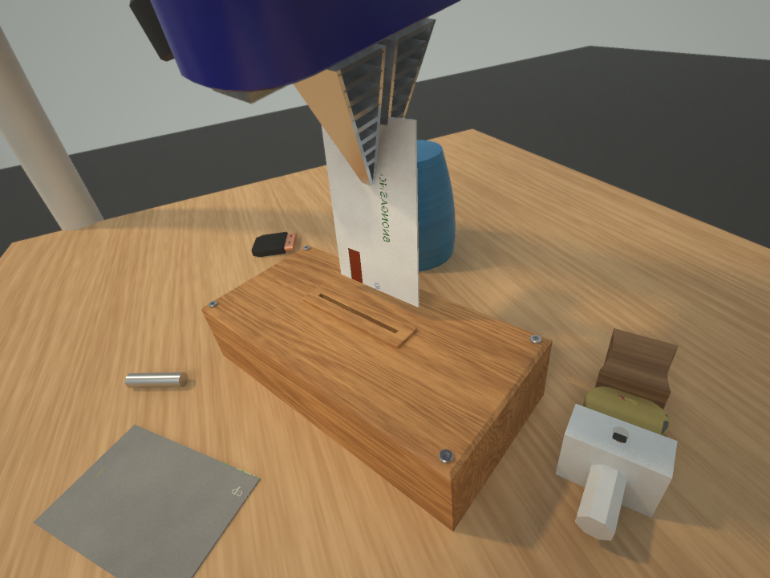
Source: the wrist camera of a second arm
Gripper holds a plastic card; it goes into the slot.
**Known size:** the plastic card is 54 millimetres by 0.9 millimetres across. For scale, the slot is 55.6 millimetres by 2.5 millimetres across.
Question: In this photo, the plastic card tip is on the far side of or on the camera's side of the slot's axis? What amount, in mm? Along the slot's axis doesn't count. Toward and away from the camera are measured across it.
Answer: 7.3 mm to the far side
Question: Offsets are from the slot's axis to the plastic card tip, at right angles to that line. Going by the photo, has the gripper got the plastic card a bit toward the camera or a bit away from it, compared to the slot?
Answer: A bit away from the camera, 7.3 mm.
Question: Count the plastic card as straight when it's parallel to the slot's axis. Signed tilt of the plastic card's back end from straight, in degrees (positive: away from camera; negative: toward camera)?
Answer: +3°
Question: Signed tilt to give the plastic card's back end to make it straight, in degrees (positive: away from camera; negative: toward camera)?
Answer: -3°
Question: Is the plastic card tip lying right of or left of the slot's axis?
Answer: Right
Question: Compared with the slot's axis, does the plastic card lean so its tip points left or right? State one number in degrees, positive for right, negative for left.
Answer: -4
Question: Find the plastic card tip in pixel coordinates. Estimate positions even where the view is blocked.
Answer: x=377, y=289
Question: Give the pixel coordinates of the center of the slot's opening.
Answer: x=355, y=311
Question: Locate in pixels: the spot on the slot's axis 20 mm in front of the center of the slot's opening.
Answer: x=349, y=279
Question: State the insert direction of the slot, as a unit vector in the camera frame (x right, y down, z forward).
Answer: [0.12, 0.80, 0.59]
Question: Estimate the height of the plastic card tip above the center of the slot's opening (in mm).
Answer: 5.9
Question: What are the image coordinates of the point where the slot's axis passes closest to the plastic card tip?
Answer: x=353, y=302
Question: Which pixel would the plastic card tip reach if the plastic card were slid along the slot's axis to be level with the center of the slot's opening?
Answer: x=378, y=298
